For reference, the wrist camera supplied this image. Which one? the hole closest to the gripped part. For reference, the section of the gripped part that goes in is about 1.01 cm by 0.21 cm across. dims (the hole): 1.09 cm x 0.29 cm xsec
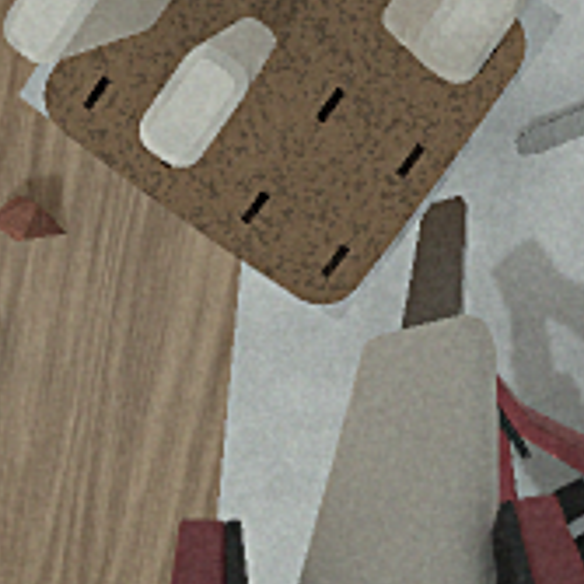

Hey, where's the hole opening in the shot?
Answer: [410, 160]
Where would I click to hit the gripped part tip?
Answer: [446, 201]
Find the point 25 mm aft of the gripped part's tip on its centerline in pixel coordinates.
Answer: [441, 244]
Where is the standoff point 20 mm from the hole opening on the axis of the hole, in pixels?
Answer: [417, 176]
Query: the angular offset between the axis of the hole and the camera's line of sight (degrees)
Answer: 13
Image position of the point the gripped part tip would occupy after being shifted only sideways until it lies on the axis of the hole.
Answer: [435, 214]
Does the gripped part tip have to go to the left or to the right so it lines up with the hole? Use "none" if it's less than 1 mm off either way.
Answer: Left
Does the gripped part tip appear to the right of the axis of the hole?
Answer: Yes
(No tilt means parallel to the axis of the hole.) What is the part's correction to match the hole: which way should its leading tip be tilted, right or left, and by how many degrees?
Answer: Left, 9 degrees
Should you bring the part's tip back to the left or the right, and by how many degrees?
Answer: The left, 9°
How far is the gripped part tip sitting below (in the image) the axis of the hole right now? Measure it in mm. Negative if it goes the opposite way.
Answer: -3.0
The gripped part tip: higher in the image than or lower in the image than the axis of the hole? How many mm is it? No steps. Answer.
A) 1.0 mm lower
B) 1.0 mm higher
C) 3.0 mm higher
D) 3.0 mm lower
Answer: C
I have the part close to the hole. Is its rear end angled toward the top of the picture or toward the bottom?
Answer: Bottom
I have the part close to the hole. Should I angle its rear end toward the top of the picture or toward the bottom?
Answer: Top
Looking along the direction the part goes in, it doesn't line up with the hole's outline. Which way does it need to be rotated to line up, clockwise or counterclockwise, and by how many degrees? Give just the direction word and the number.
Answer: counterclockwise 36
